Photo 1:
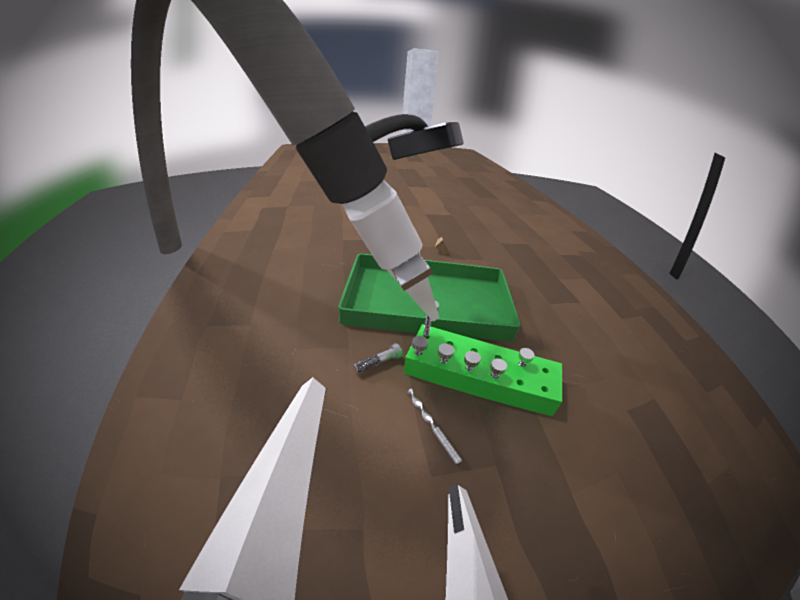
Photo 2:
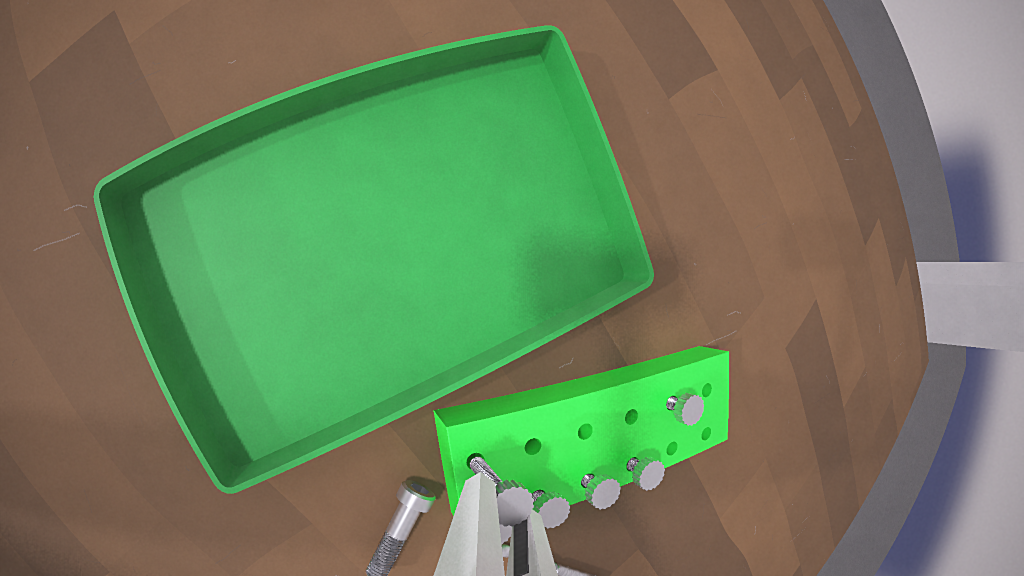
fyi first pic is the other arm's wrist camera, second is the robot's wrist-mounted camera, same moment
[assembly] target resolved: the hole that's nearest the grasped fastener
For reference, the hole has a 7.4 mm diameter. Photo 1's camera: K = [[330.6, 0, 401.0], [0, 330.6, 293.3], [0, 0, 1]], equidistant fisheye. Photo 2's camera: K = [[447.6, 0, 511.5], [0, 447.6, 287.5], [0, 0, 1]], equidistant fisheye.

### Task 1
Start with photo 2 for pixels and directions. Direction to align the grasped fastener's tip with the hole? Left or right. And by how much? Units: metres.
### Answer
Right, 0.0004 m
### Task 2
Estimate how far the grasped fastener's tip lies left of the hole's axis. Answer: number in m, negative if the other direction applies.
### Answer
0.0004
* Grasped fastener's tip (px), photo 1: (426,333)
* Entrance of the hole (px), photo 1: (426,336)
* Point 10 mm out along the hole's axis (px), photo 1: (427,328)
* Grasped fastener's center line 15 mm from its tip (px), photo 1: (428,321)
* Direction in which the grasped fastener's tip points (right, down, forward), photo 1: [-0.08, 0.81, 0.58]
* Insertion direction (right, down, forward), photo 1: [-0.08, 0.81, 0.58]
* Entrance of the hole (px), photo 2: (475,461)
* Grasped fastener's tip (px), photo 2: (477,463)
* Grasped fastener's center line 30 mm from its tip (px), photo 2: (505,498)
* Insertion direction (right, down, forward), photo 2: [-0.37, -0.03, 0.93]
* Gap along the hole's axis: 0.0033 m
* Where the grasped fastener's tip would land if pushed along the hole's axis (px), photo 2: (474,460)
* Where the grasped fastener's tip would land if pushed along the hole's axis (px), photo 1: (425,336)
